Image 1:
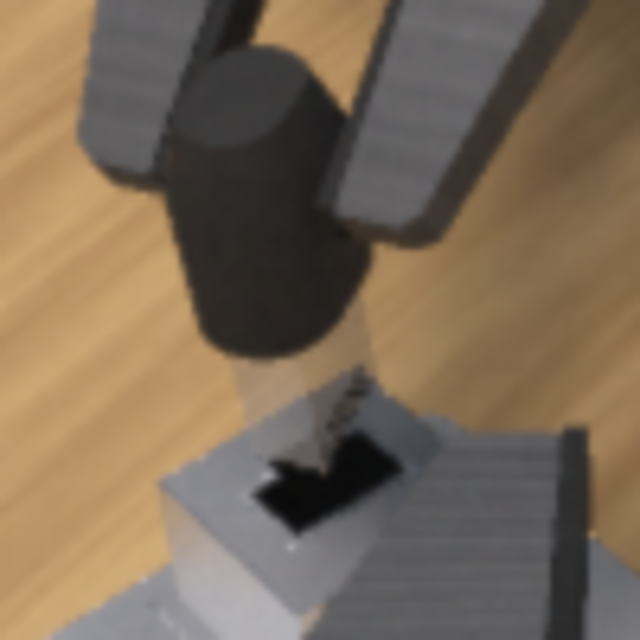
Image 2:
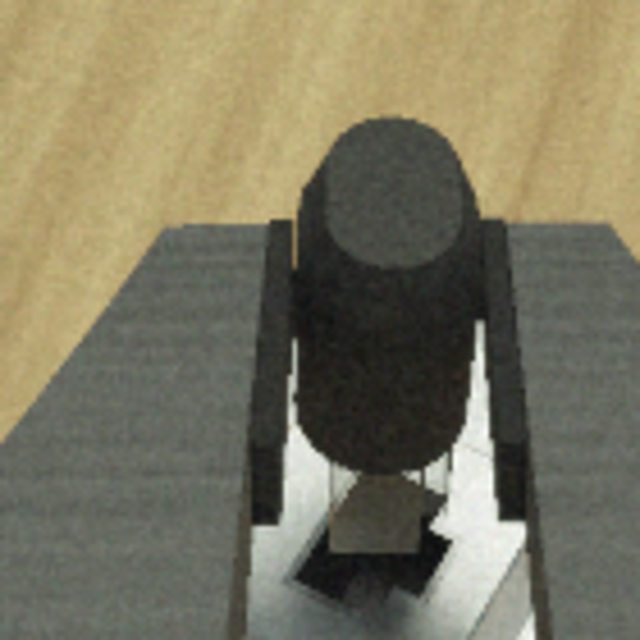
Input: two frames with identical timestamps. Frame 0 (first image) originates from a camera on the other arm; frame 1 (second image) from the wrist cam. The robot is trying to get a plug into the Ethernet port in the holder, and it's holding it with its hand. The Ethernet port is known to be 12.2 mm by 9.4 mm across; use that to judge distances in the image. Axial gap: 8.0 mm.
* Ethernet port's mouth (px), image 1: (328, 482)
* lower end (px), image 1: (317, 416)
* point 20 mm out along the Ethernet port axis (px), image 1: (304, 315)
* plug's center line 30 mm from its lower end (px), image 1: (255, 152)
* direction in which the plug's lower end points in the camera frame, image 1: [0.06, 0.72, 0.69]
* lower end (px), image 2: (373, 487)
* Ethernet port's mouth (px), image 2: (371, 538)
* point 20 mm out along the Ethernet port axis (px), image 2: (369, 402)
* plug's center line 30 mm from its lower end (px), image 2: (389, 245)
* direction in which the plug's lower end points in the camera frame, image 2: [-0.05, 0.65, 0.76]
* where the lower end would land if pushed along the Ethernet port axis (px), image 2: (374, 538)
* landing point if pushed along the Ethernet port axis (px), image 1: (327, 481)
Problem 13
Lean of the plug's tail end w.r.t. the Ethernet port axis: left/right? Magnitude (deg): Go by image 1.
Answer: left, 3°
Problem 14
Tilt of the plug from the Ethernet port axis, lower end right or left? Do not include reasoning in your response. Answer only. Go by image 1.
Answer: right
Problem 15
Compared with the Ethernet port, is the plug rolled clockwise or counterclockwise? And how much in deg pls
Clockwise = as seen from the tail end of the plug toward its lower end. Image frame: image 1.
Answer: counterclockwise, 29°
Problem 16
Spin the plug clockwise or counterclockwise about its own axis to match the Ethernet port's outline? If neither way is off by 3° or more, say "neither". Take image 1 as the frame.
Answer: clockwise
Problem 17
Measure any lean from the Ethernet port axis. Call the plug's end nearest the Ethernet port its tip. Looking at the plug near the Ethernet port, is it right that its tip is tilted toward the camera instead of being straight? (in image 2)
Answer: Yes
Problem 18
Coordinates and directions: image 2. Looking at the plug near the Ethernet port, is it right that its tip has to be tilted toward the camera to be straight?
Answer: No
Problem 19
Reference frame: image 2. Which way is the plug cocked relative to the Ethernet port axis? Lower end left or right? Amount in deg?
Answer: left, 3°
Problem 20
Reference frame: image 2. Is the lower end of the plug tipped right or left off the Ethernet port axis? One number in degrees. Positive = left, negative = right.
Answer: 3
